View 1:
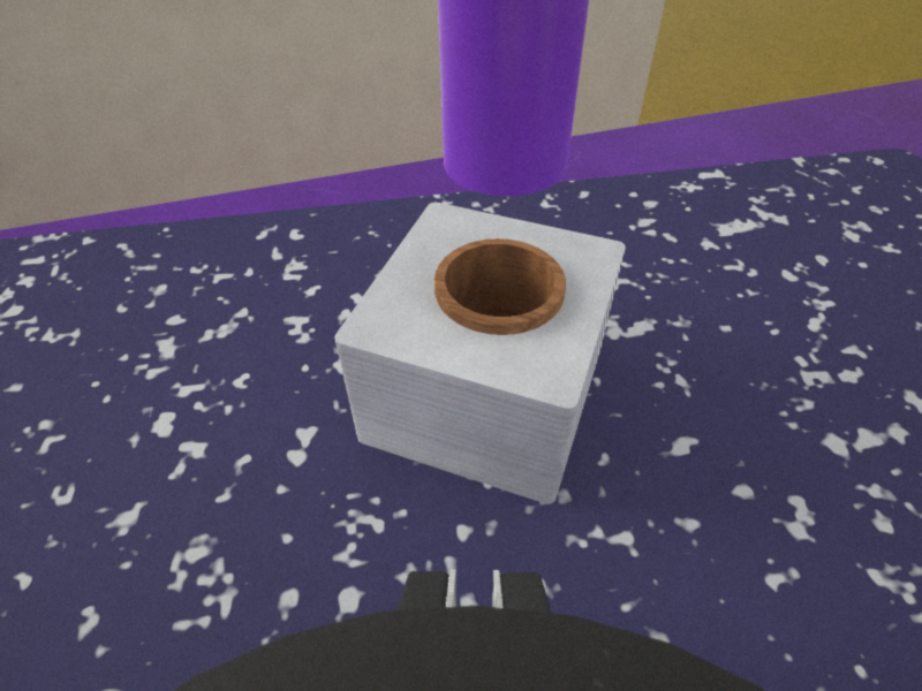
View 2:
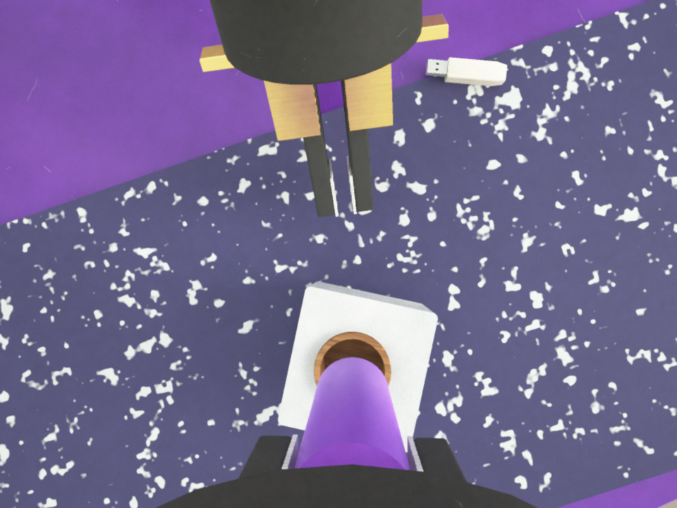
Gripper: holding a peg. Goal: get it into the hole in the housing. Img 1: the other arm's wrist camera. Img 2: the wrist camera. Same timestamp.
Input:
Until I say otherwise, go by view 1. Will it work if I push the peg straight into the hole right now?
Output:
Yes. It's lined up and straight, so guide it straight in.
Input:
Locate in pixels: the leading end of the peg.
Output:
(505, 161)
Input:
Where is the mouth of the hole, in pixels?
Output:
(500, 278)
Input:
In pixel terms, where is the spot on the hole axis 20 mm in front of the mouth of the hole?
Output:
(503, 223)
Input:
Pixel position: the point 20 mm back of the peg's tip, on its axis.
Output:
(509, 82)
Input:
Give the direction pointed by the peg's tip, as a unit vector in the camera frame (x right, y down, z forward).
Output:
[0.01, 0.68, 0.74]
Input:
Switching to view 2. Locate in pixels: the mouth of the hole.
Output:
(352, 371)
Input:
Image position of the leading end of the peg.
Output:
(352, 393)
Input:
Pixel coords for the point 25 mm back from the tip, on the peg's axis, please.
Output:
(352, 412)
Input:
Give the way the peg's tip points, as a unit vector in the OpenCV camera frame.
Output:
[0.02, 0.01, 1.00]
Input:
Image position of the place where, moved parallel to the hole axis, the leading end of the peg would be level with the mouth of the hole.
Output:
(353, 372)
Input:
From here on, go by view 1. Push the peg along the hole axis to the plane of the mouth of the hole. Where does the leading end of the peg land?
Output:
(498, 277)
